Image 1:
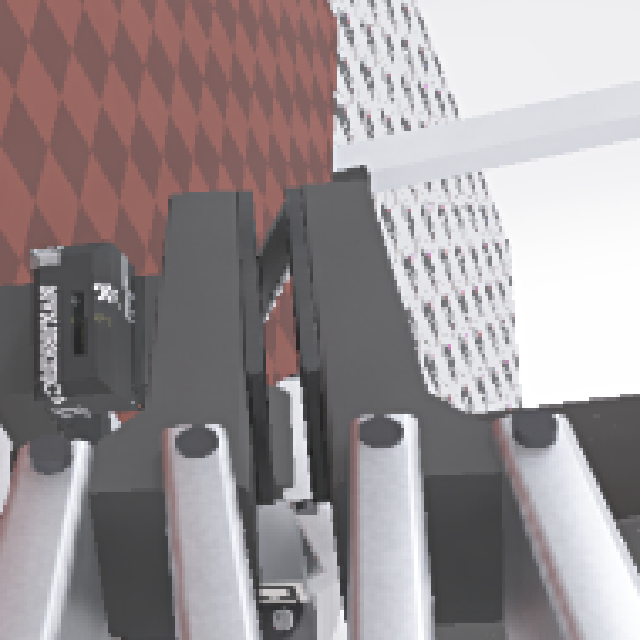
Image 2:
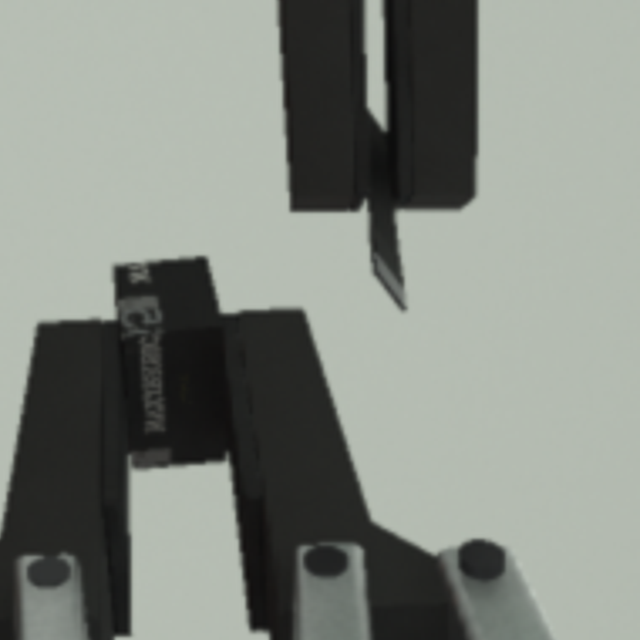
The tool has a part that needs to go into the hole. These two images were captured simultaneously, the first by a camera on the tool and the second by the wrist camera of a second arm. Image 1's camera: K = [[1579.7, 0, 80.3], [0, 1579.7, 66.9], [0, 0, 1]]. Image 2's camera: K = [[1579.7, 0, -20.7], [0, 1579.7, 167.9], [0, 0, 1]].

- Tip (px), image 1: (275, 297)
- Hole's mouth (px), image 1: (78, 323)
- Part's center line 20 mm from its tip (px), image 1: (274, 268)
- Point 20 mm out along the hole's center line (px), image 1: (38, 292)
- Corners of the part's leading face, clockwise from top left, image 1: (285, 271), (290, 273), (264, 324), (259, 322)
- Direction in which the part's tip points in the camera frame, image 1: [0.12, 0.34, 0.93]
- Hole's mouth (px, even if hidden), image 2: (172, 310)
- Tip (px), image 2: (389, 291)
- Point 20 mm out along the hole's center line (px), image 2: (156, 228)
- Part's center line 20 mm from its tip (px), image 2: (381, 204)
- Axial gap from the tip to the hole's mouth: 0 mm
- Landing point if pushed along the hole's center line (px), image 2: (390, 293)
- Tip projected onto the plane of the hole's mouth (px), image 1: (275, 298)
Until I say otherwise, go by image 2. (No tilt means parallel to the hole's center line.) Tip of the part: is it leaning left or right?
Left.
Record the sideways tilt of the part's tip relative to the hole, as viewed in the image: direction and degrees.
Left, 10°
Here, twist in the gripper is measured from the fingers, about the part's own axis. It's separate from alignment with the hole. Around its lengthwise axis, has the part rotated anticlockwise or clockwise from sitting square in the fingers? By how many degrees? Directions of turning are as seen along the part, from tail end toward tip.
31 deg clockwise
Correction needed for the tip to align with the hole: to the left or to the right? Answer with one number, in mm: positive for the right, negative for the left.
-30
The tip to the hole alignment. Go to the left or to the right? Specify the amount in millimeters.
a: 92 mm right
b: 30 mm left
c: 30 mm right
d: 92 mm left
b
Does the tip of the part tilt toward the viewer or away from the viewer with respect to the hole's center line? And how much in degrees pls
1 deg away
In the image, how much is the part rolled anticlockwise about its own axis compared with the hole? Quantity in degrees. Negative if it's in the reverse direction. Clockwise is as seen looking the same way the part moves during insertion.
-31
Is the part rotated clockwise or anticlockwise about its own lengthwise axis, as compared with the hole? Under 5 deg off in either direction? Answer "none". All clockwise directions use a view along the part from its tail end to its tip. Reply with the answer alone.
Clockwise
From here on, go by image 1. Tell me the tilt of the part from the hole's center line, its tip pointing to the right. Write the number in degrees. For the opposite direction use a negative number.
-10
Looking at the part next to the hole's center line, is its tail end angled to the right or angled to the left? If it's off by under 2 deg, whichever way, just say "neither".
Right
